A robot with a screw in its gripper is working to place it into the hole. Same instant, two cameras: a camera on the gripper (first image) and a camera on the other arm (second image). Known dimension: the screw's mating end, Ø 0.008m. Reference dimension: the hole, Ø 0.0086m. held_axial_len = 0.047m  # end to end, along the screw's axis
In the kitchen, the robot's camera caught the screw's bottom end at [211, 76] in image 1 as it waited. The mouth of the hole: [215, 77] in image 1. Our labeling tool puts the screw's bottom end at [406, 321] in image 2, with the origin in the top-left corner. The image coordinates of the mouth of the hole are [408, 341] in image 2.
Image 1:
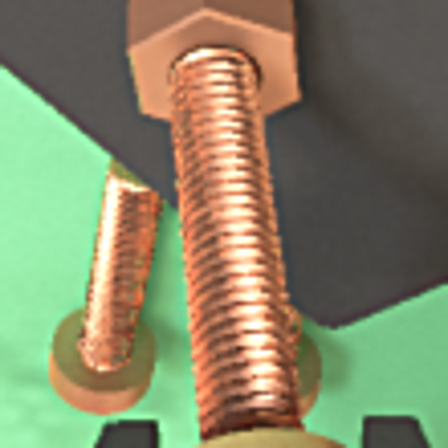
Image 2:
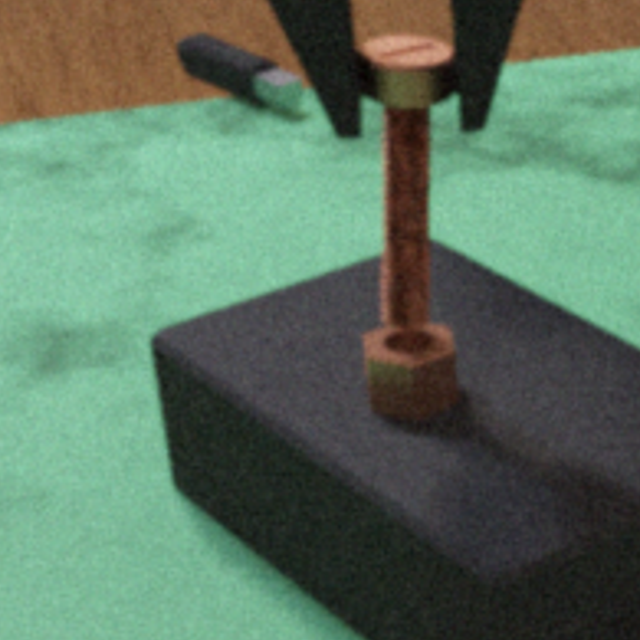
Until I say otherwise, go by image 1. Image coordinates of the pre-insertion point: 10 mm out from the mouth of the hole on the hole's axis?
[216, 162]
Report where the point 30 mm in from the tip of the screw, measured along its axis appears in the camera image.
[244, 362]
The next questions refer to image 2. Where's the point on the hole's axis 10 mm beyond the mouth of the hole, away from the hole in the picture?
[404, 287]
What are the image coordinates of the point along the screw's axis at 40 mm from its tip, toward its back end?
[406, 93]
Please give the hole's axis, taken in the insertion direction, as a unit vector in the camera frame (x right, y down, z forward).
[-0.01, 0.85, 0.53]
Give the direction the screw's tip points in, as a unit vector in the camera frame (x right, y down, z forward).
[-0.08, 0.85, 0.53]
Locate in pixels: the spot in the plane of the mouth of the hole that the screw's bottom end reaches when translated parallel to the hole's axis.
[407, 333]
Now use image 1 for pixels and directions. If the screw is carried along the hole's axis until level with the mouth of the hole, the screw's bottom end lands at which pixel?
[211, 57]
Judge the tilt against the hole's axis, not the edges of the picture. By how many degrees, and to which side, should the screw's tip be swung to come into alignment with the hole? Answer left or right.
4 degrees, right
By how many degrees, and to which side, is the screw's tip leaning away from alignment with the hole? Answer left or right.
4 degrees, left
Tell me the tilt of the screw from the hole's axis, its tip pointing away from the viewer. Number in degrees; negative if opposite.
0
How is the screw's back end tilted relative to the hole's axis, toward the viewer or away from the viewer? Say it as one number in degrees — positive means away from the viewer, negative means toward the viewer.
0
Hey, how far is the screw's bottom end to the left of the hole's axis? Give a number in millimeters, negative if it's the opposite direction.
0.3
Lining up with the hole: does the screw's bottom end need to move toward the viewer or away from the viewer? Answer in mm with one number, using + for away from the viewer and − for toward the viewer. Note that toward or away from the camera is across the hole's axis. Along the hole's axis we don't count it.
2.7
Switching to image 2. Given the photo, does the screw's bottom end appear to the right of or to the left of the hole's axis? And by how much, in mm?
left, 0.2 mm
